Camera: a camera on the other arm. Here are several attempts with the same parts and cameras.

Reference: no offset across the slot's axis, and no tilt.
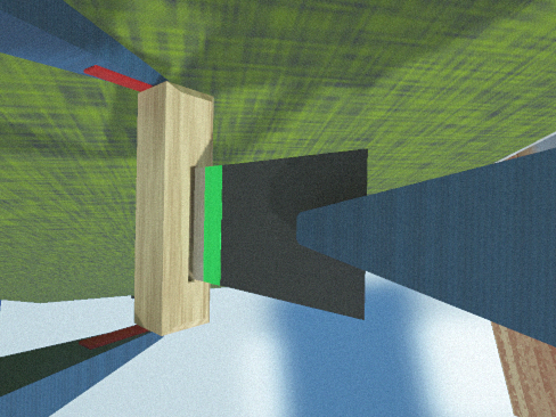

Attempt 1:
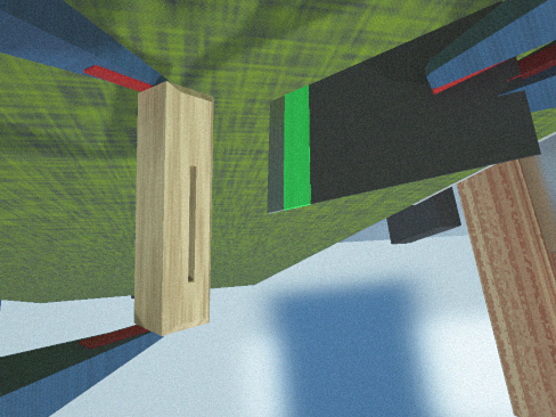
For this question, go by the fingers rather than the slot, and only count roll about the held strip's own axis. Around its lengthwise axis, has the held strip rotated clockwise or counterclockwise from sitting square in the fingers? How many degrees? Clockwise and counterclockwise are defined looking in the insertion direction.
counterclockwise, 31°

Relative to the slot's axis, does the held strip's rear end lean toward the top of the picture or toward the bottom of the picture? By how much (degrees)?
up, 10°

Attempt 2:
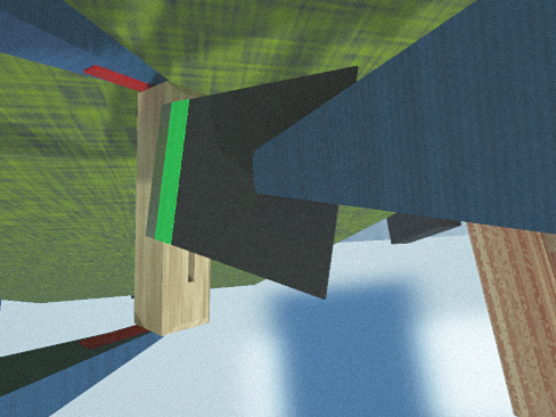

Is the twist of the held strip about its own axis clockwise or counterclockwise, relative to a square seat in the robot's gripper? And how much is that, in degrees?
clockwise, 6°

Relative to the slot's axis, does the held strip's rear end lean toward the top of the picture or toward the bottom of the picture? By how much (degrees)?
down, 6°

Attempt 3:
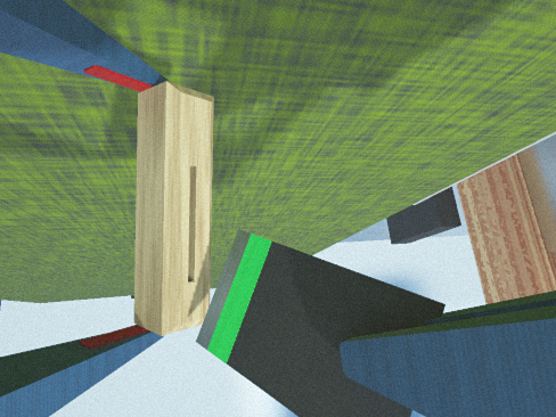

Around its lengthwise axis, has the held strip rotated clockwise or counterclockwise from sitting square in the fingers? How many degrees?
clockwise, 18°

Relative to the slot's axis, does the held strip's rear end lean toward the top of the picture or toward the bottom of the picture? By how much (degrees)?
down, 11°

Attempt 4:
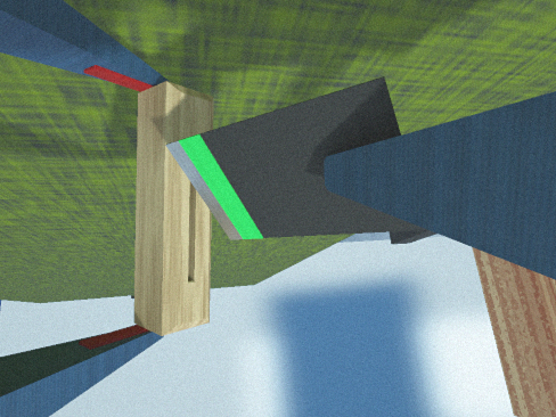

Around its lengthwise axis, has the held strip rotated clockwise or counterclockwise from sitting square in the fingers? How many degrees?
counterclockwise, 30°

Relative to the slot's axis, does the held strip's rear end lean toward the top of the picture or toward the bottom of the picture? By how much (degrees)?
up, 6°

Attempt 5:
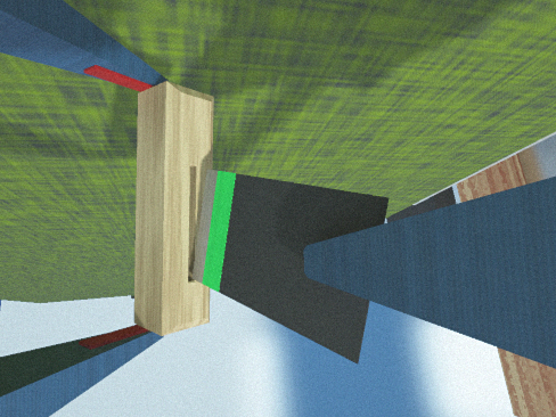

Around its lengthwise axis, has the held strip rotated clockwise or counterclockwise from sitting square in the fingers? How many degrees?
0°

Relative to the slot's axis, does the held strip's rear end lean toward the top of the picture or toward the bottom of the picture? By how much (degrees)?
down, 9°

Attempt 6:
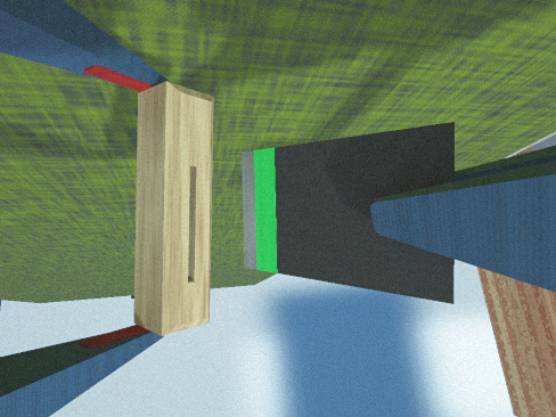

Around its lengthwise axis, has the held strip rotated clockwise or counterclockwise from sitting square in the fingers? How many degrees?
clockwise, 17°

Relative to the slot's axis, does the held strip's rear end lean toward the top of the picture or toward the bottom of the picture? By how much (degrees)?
0°

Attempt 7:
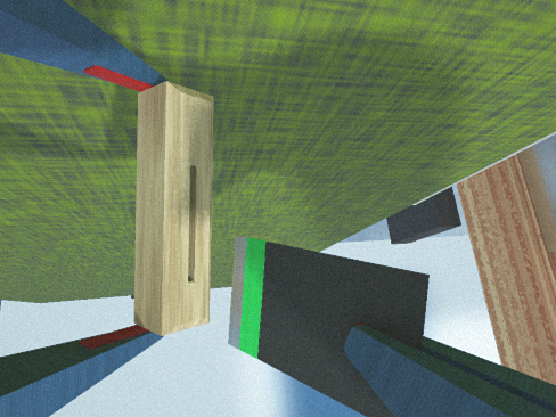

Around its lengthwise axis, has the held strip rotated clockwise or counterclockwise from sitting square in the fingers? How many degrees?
0°

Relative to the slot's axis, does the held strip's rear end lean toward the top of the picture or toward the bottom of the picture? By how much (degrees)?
down, 4°
